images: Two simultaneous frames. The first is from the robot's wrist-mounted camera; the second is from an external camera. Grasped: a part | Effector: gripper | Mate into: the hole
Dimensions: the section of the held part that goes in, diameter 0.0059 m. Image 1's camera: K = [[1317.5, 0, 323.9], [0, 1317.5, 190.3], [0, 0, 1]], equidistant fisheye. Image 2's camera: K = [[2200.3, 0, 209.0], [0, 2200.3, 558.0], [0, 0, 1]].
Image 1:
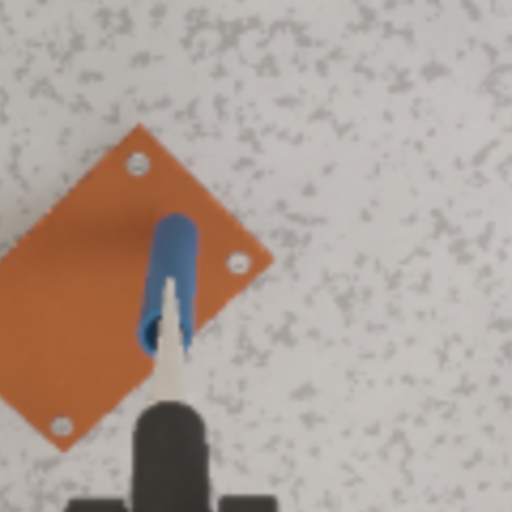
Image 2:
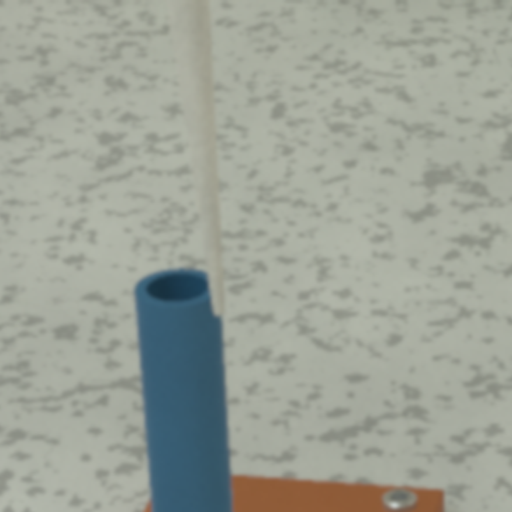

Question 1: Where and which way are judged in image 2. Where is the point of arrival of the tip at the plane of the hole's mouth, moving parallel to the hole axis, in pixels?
(220, 323)
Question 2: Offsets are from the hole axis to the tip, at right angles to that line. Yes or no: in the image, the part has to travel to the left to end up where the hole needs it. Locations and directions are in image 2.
Yes
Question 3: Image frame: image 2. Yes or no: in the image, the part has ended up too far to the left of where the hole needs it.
No
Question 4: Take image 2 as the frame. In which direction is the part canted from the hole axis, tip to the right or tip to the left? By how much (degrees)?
2° right
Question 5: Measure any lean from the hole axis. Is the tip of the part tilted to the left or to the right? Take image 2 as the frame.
The tip is tilted to the right.
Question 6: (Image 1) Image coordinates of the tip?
(170, 281)
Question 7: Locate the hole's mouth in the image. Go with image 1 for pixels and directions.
(165, 334)
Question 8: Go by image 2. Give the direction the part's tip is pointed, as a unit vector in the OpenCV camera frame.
[0.09, 0.83, 0.55]
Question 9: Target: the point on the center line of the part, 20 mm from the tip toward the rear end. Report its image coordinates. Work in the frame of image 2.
(201, 131)
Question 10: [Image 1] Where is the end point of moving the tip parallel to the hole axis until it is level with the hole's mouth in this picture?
(170, 278)
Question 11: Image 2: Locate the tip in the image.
(219, 312)
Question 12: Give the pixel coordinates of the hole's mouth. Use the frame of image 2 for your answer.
(177, 287)
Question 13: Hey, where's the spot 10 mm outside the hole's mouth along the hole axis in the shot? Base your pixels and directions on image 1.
(162, 357)
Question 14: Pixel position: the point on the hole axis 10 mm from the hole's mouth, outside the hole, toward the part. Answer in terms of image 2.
(171, 201)
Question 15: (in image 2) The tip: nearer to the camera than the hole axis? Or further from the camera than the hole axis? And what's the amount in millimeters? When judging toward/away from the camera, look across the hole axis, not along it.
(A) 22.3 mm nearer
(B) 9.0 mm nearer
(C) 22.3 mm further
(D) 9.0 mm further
B
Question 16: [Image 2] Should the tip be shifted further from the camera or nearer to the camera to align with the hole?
Further
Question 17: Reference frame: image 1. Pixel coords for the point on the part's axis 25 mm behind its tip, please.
(169, 340)
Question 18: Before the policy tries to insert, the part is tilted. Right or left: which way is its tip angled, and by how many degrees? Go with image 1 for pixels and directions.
Left, 2 degrees
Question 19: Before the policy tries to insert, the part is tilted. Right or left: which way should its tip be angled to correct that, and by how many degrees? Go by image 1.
Right, 2 degrees
